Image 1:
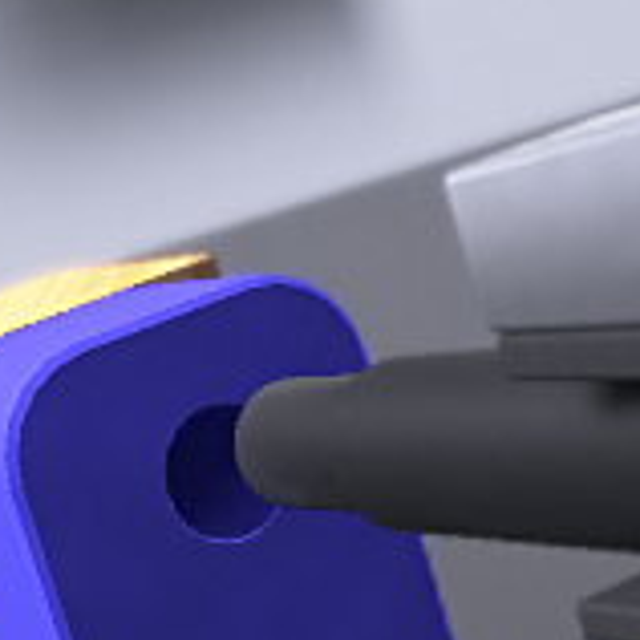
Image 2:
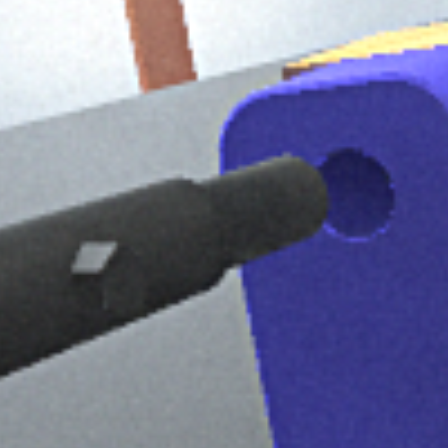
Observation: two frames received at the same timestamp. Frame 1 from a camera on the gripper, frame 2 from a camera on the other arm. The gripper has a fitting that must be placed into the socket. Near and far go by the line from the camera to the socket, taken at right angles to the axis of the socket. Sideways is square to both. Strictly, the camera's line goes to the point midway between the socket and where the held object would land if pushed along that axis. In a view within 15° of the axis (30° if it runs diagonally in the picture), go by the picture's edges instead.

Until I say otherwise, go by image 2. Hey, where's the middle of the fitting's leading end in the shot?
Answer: [293, 197]

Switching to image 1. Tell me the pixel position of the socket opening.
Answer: [227, 472]

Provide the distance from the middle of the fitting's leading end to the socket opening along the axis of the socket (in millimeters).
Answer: 10.9

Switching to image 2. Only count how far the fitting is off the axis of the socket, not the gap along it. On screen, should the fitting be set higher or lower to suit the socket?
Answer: lower

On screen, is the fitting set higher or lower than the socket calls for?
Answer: higher

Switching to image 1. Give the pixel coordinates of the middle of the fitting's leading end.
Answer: [292, 443]

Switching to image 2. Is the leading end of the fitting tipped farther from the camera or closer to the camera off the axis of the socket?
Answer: Closer

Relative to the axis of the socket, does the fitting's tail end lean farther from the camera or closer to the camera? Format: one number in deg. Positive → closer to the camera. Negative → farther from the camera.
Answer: -5

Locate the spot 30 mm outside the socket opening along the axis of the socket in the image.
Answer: [201, 276]

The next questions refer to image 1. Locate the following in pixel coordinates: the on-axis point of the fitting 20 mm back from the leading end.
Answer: [431, 443]

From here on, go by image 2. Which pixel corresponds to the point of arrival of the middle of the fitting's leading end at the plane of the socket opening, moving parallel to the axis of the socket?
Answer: [343, 172]

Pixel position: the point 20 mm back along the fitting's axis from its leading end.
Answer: [163, 243]

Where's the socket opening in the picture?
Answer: [351, 195]

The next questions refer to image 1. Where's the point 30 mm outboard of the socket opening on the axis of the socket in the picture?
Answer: [476, 480]

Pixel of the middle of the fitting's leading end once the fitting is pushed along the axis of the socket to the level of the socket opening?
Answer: [211, 442]

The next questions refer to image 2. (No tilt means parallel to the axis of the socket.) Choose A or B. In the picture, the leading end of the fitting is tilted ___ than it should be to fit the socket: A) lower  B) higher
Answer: A
